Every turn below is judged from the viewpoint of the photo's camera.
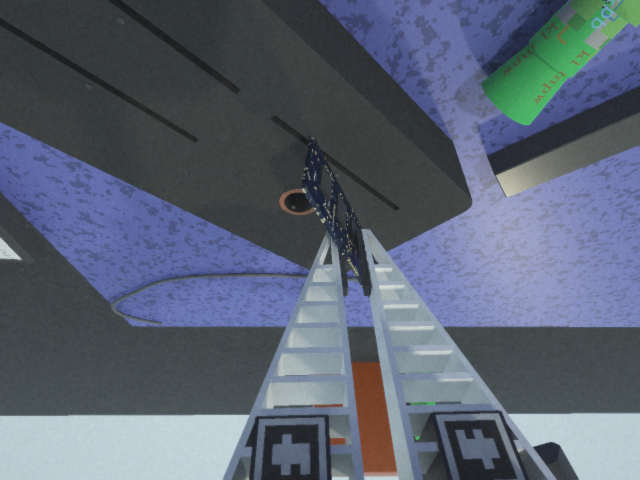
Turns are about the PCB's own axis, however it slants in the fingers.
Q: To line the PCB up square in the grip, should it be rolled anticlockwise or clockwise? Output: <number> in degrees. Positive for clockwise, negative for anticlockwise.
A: 27

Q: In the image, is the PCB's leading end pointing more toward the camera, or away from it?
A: Away
